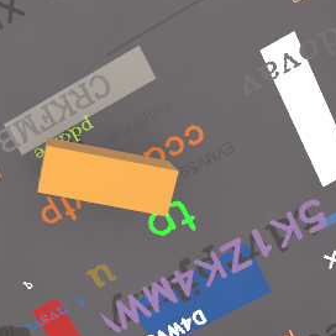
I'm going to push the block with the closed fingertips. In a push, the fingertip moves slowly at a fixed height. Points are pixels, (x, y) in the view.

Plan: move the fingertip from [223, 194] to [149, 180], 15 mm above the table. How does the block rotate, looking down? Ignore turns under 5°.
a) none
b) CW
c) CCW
a
